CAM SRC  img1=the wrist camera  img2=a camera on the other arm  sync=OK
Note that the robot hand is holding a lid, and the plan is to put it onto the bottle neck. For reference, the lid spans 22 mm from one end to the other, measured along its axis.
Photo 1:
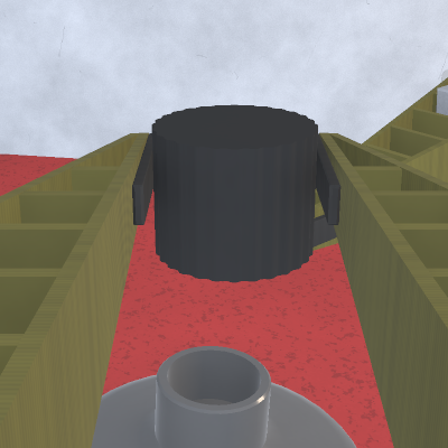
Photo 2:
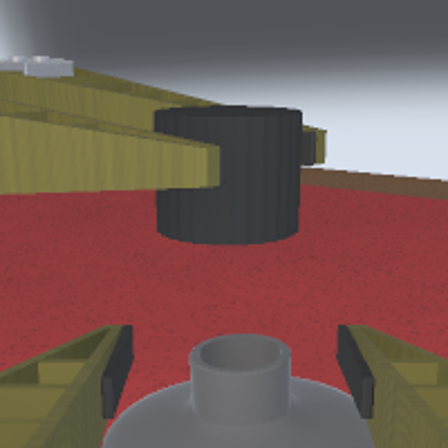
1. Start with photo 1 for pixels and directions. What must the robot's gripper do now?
Tilt the lid's tail end 3° right, pivoting on its leading end. Shift the lid 2.0 mm left. Then slide it straight on.
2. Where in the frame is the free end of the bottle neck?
(214, 376)
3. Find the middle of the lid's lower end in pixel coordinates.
(234, 246)
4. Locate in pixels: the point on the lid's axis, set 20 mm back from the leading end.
(234, 136)
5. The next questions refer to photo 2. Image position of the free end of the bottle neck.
(240, 352)
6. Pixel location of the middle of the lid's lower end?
(227, 229)
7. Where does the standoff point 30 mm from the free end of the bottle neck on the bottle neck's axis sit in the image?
(234, 209)
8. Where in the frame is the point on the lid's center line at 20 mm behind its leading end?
(227, 121)
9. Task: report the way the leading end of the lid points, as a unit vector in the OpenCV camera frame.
[0.00, 0.93, 0.36]
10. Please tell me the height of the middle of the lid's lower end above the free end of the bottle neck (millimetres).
26.6 mm
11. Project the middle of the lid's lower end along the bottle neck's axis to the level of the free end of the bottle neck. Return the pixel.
(233, 355)
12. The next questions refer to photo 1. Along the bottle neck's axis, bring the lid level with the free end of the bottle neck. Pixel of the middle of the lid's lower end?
(225, 377)
